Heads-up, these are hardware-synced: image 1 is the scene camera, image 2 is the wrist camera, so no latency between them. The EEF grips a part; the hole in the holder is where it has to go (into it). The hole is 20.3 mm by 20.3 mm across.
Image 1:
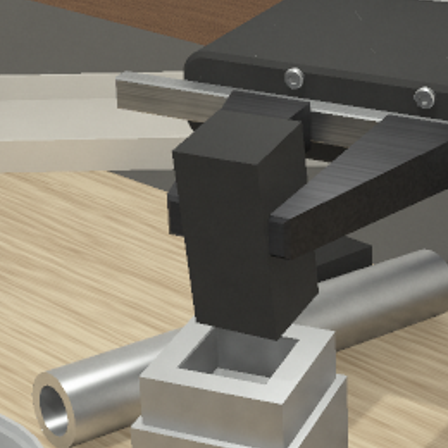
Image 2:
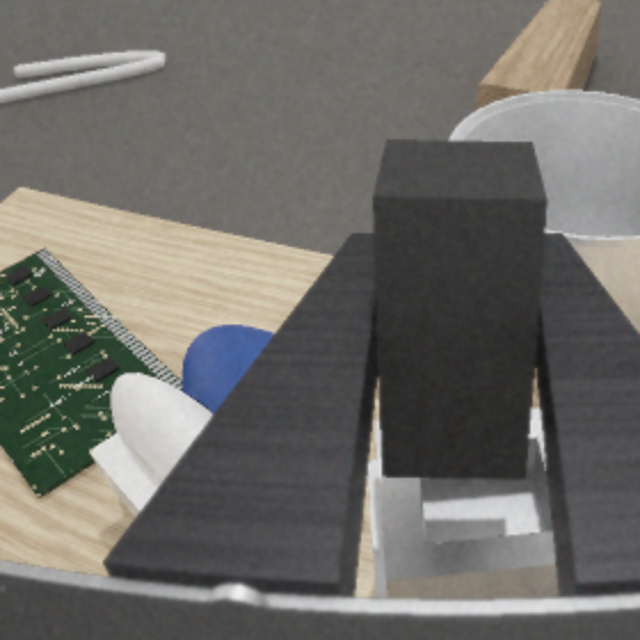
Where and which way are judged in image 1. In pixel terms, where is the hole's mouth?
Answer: [238, 353]
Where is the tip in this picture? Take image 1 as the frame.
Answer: [257, 307]
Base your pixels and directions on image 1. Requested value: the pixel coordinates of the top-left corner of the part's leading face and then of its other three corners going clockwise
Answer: [239, 276], [318, 292], [277, 341], [195, 322]
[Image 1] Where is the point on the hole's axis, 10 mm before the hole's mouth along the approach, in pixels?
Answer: [237, 313]
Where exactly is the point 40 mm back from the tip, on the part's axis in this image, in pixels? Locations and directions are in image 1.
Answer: [238, 145]
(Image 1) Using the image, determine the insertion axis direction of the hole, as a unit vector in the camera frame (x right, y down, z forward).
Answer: [0.06, 0.93, 0.36]
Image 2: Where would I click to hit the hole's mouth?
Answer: [485, 486]
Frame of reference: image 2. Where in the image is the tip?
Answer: [454, 434]
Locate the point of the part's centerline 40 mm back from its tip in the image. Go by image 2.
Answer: [459, 183]
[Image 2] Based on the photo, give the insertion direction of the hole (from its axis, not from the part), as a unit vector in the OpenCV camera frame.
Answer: [0.00, 0.88, 0.47]
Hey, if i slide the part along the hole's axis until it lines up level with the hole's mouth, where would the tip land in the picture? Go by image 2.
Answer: [454, 488]
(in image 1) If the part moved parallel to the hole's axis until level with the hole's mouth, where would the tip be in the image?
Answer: [259, 357]
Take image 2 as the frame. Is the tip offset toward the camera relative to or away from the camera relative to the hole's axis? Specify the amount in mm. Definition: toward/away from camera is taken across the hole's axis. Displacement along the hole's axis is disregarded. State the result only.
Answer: toward, 0.6 mm
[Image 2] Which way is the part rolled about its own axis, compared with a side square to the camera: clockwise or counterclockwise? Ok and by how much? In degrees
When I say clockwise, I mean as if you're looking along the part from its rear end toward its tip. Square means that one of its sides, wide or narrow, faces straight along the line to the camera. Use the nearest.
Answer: counterclockwise, 1°
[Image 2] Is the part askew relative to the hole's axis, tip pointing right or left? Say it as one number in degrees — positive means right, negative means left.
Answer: -1
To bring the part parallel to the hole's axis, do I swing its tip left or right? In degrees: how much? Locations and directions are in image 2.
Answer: right, 1°
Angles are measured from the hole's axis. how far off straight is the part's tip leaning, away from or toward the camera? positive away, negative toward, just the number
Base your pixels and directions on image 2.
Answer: -6°
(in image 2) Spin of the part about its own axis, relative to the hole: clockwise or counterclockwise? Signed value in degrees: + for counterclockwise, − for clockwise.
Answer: -7
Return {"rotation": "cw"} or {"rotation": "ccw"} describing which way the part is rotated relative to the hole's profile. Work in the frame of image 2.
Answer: {"rotation": "cw"}
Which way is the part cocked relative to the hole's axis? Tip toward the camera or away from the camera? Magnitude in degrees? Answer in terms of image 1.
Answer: away, 5°
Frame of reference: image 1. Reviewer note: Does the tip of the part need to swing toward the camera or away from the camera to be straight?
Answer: The tip needs to swing 5° toward the camera.
